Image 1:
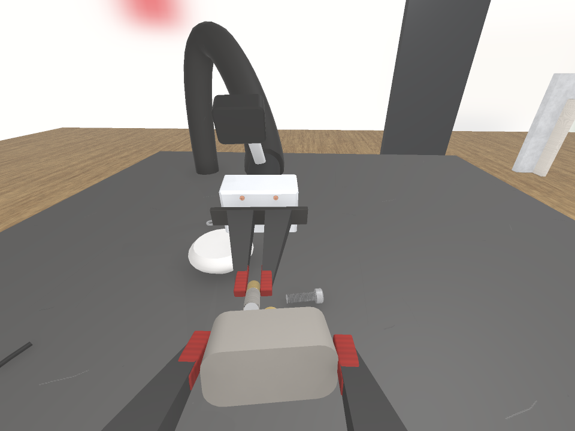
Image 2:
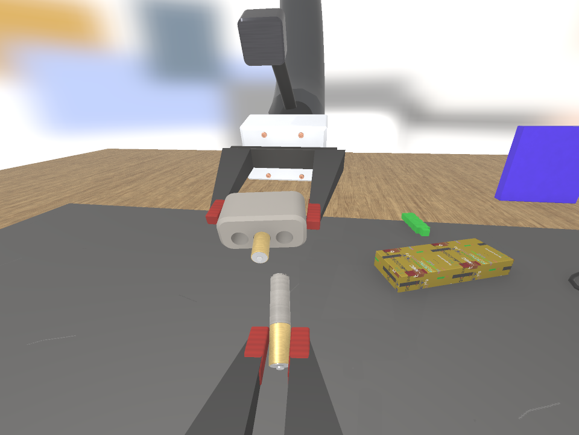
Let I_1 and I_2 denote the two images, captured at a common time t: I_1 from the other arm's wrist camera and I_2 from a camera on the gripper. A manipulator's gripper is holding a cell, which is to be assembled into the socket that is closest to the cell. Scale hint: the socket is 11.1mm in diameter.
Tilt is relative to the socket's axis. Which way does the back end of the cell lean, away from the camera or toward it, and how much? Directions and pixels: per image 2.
Away from the camera, 11 degrees.

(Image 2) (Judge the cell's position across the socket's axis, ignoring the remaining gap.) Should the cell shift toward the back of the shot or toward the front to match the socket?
Toward the front

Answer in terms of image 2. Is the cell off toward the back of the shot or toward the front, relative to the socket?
Toward the back

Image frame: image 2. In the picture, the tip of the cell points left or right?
left

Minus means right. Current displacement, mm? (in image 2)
1.9 mm

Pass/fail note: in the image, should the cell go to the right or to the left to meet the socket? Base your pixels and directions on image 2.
To the right

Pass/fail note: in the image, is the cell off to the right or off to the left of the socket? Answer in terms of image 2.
Off to the left
